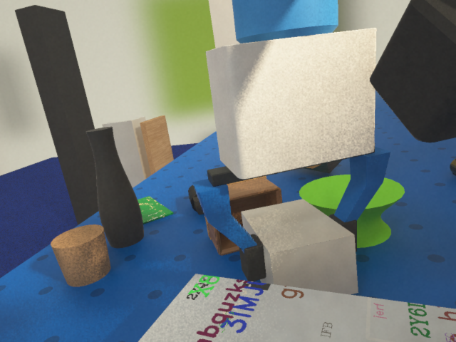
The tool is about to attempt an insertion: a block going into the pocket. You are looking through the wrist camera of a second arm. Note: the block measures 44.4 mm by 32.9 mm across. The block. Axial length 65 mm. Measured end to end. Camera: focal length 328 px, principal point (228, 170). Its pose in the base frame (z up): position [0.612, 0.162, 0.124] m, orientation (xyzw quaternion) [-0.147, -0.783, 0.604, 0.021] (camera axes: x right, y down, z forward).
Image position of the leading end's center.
(275, 227)
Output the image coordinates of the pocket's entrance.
(249, 221)
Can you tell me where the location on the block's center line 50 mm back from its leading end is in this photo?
(303, 260)
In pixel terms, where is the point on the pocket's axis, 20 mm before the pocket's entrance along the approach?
(259, 232)
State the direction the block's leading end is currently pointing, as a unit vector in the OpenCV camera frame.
[-0.18, -0.19, 0.97]
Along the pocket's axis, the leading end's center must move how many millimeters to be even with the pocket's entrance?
17.2 mm
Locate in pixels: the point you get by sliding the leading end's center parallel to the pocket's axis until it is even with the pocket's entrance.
(266, 218)
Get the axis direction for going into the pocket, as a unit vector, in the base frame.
[0.00, -1.00, 0.00]
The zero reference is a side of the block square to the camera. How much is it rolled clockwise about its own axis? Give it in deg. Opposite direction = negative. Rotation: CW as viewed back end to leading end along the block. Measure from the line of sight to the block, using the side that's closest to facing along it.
32
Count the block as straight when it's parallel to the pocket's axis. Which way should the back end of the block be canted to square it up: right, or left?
It should be canted right.
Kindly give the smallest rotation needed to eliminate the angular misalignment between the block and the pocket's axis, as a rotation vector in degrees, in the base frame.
[-3, 0, 4]
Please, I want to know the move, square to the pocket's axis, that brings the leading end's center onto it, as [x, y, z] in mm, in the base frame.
[12.6, 0.0, 0.6]
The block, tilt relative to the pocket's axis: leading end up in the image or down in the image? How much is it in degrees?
Down, 2°
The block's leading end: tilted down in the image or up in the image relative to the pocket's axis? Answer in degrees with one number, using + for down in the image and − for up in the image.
2
